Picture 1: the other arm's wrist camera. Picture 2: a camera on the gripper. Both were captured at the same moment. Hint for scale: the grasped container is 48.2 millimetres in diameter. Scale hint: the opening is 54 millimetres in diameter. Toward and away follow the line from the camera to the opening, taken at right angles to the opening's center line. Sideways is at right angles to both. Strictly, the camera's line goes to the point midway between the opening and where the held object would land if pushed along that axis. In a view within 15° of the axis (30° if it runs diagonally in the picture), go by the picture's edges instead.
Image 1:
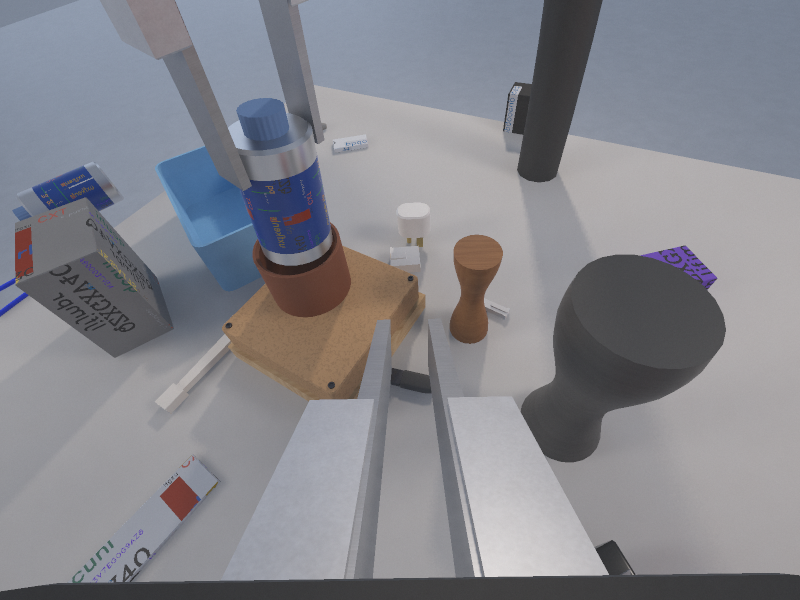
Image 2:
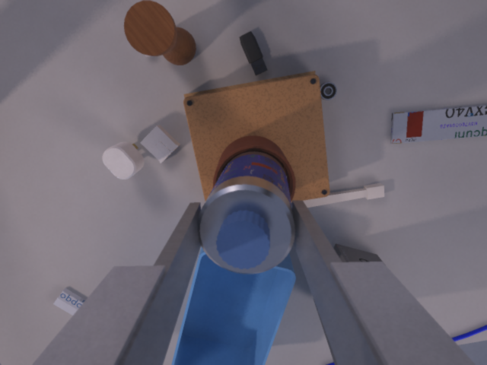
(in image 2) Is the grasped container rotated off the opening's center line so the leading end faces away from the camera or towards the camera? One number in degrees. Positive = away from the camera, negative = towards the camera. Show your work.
Leading end at x=254, y=183
50 mm back along its center line: x=249, y=208
If it were straight, that would be at x=256, y=209
The difference has a component of 0.8 px towards the camera
At about 1.6 px/mm, that's 0.8 / 1.6 = 0.5 mm
Its rear end leans asin(0.5 / 50) = 1° that way, so its leading end points away from the camera
Answer: 1
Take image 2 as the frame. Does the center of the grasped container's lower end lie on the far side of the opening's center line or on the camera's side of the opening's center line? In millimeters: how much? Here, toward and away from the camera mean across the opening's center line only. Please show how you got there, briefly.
Image 2: leading end at x=254, y=183, opening at x=254, y=186
Image 1: leading end at x=298, y=243, opening at x=296, y=244
Let g be the gap along the axis, d the offset away from image 2's camera, and s the offset to the right in image 2
s ≈ 0.1 mm
In image 2 it looks -2.3 mm out along the axis: 0.31 g + 0.95 d = -2.3
In image 1 it looks 0.1 mm out along the axis: 0.75 g + 0.57 d - 0.34 s = 0.1
Solving: g = 2.7 mm, d = -3.3 mm
Answer: camera's side, 3.3 mm
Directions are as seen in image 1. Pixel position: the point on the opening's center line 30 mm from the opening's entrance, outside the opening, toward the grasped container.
x=283, y=211
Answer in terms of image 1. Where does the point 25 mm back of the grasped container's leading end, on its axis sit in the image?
x=290, y=214
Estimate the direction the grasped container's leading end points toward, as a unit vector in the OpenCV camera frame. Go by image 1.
[0.00, 0.67, 0.75]
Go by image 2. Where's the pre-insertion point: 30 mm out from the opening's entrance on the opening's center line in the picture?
x=255, y=200
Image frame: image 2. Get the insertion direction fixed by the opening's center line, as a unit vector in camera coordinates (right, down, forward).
[0.00, -0.29, 0.96]
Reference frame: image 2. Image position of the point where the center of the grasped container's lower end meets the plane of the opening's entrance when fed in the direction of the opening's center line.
x=254, y=182
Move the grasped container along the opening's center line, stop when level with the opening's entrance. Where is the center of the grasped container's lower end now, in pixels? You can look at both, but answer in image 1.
x=299, y=246
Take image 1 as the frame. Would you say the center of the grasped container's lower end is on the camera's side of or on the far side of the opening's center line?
camera's side
